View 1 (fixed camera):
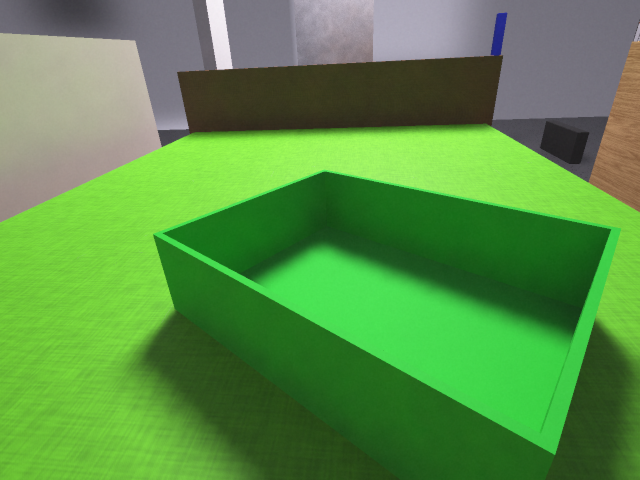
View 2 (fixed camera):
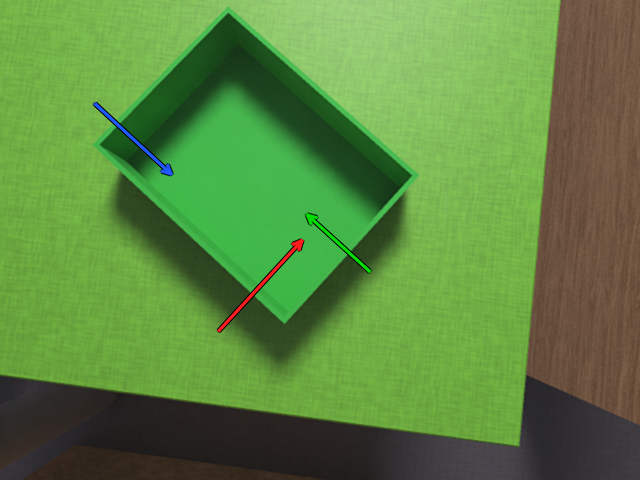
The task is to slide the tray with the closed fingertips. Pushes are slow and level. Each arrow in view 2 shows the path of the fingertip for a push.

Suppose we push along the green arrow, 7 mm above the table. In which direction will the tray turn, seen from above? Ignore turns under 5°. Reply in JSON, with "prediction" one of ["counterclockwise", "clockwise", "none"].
{"prediction": "none"}
